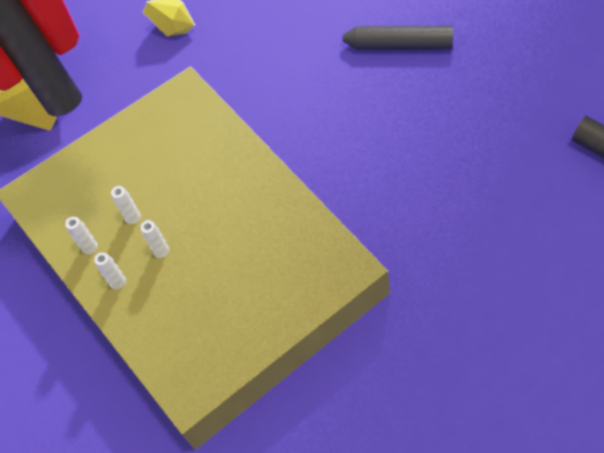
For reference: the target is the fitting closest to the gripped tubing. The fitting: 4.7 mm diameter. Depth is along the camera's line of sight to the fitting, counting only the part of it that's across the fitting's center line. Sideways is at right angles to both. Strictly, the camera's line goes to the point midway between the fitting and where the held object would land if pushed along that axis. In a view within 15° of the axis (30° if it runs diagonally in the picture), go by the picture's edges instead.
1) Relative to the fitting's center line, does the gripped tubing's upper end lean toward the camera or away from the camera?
away

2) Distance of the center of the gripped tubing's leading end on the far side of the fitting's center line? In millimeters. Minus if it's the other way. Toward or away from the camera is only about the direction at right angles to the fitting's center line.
+2.2

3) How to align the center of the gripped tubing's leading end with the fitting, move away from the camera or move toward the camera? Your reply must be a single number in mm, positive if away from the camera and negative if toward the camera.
-2.2

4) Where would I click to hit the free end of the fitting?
(118,191)

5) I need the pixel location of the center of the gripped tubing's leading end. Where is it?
(64,103)

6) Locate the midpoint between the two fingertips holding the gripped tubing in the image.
(37,63)

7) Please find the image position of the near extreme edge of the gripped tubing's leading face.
(70,113)

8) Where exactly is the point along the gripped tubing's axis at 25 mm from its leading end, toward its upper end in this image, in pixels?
(8,22)

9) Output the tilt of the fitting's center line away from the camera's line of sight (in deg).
35°

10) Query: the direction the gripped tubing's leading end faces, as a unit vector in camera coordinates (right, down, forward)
[0.22, 0.64, 0.74]

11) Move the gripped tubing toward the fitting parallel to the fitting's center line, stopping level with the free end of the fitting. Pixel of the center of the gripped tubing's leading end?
(113,186)
